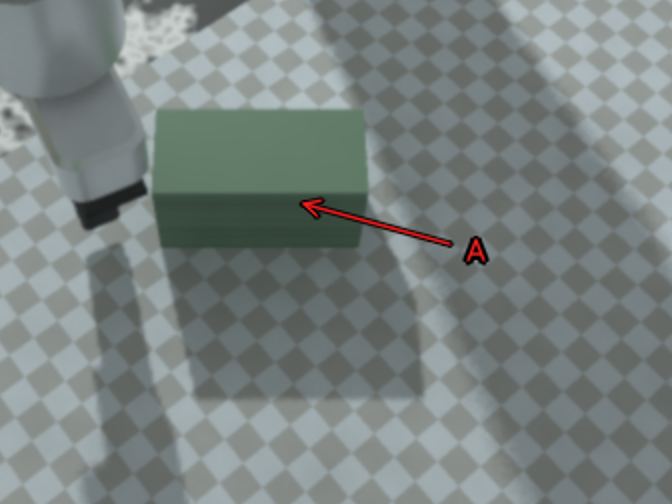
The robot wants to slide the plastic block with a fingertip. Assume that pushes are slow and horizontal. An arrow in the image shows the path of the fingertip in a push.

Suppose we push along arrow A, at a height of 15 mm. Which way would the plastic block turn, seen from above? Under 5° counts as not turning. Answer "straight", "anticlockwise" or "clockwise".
straight
